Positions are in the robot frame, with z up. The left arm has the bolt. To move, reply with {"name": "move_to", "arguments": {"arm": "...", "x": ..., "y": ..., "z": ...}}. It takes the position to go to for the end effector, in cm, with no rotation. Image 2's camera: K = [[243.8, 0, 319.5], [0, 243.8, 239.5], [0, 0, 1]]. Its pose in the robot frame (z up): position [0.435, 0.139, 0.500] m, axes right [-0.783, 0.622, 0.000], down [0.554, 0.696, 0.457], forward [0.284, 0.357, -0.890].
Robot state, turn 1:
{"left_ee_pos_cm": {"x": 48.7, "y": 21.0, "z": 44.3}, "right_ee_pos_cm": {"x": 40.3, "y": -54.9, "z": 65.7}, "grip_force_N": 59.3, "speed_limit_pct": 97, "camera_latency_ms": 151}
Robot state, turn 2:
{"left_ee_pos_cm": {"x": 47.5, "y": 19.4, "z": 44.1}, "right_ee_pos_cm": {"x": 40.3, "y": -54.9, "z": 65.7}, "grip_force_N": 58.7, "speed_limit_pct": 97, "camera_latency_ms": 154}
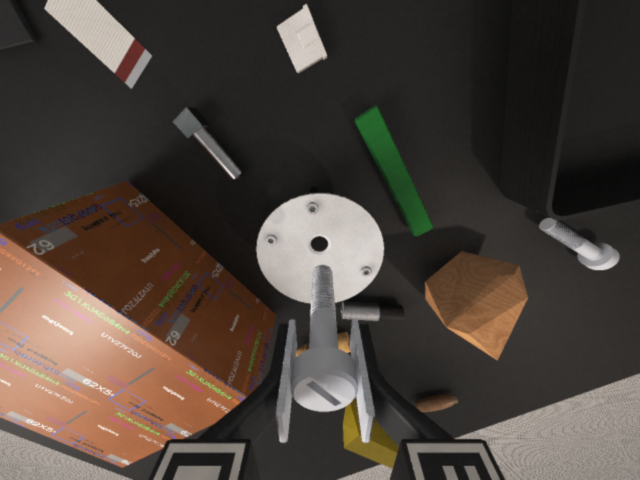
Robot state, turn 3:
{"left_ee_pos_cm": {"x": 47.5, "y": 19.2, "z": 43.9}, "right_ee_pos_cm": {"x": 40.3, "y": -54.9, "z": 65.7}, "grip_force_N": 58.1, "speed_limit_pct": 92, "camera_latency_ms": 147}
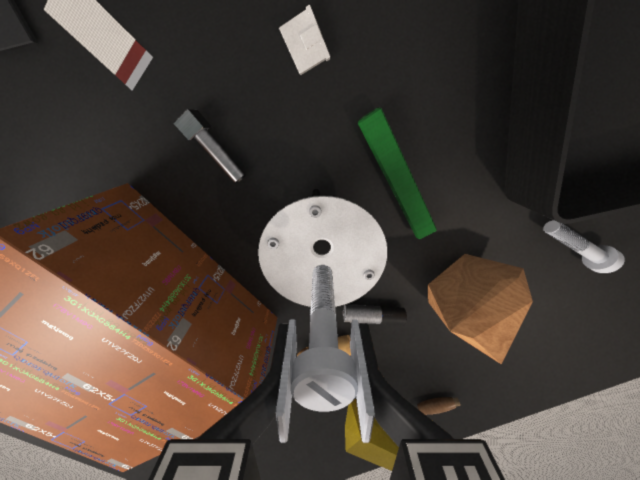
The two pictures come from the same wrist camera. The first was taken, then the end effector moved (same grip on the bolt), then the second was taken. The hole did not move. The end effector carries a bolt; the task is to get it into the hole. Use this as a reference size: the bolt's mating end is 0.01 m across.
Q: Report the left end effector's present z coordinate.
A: 43.9

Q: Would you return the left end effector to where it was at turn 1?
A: {"name": "move_to", "arguments": {"arm": "left", "x": 48.7, "y": 21.0, "z": 44.3}}

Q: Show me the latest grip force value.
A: 58.1 N
